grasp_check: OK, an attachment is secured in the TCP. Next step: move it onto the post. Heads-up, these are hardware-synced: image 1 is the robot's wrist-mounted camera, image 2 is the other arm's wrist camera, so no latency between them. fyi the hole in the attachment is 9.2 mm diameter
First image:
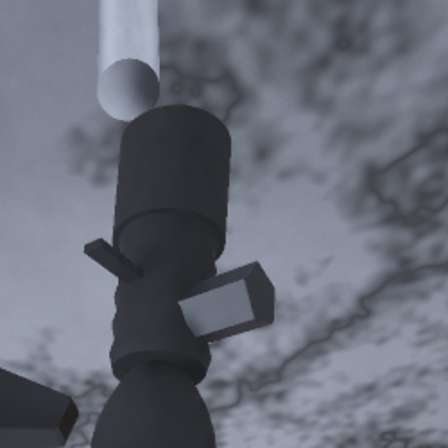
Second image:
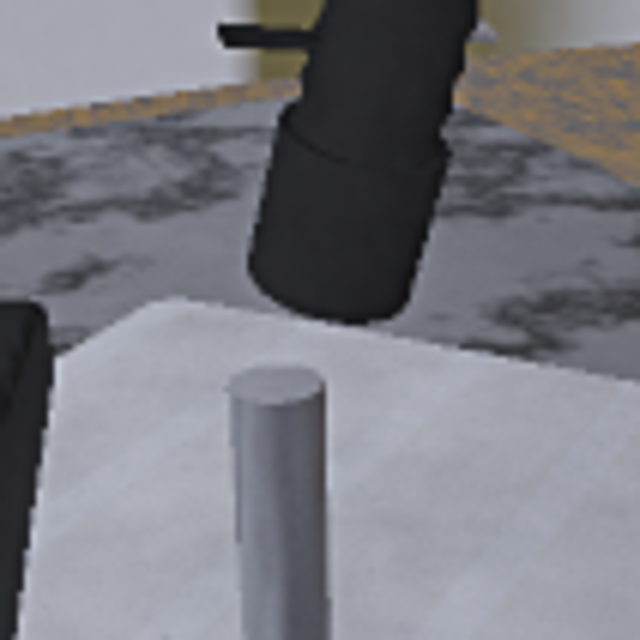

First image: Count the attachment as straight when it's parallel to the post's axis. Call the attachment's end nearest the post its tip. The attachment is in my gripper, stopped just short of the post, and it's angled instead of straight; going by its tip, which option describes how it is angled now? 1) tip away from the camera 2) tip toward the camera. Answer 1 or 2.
2
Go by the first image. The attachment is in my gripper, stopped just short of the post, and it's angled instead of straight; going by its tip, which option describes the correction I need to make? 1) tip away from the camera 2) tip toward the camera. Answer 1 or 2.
1
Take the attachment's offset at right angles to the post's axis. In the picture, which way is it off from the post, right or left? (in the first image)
right
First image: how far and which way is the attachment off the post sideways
6 mm right
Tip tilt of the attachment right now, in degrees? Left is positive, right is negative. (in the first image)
-5°
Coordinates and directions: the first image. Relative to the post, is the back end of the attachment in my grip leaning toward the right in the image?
No
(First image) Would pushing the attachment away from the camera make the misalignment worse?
Yes
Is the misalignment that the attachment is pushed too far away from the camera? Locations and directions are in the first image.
Yes
